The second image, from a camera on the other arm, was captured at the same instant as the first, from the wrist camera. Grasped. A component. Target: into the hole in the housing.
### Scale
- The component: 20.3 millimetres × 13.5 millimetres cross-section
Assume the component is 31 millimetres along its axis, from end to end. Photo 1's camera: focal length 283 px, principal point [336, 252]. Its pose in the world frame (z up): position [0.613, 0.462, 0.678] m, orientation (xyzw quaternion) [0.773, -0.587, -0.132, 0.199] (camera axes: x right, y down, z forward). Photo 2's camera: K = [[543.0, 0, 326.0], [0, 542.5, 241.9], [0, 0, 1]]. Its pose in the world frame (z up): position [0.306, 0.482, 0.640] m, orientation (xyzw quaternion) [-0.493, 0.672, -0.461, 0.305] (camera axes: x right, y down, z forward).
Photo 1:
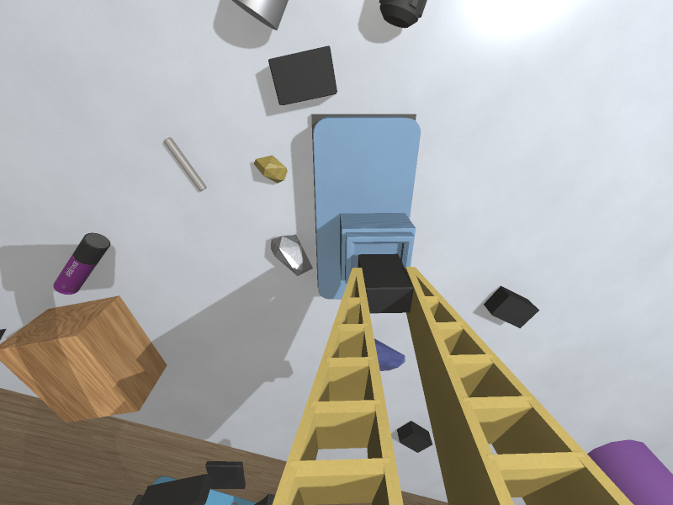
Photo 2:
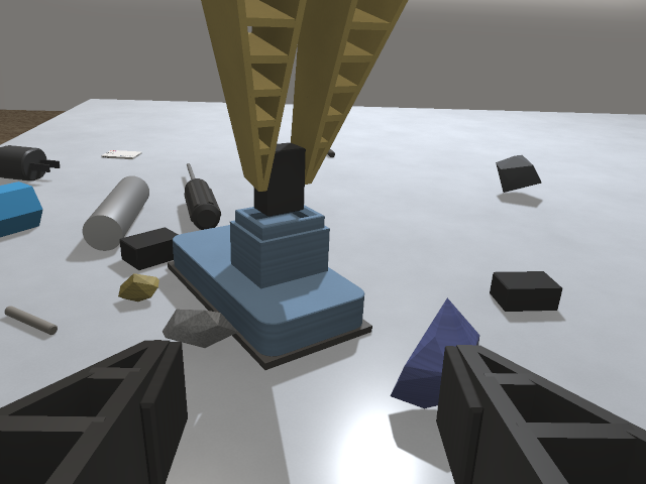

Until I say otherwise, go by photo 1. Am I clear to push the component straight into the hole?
Yes. It's lined up and straight, so slide it straight in.
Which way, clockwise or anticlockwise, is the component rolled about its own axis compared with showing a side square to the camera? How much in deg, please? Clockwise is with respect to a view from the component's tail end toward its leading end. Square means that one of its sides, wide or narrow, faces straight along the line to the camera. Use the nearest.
18.6 degrees clockwise
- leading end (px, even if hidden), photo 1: [377, 265]
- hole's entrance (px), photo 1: [378, 261]
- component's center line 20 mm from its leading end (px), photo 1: [384, 287]
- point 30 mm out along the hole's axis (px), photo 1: [390, 295]
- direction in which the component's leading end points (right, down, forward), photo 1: [-0.03, -0.46, 0.89]
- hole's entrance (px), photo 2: [279, 212]
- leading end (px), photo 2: [278, 209]
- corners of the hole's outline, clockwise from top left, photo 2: [247, 210], [291, 203], [312, 214], [266, 223]
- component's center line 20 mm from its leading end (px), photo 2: [279, 169]
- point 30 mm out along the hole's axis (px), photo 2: [280, 152]
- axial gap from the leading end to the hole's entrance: 2.1 mm
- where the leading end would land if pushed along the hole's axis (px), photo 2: [278, 213]
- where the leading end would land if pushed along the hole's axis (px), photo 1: [376, 263]
